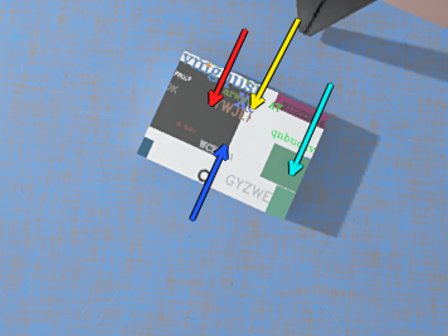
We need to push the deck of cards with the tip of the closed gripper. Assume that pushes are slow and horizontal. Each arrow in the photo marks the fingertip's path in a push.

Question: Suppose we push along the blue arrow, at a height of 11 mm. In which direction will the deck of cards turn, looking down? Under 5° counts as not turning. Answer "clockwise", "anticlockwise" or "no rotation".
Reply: no rotation
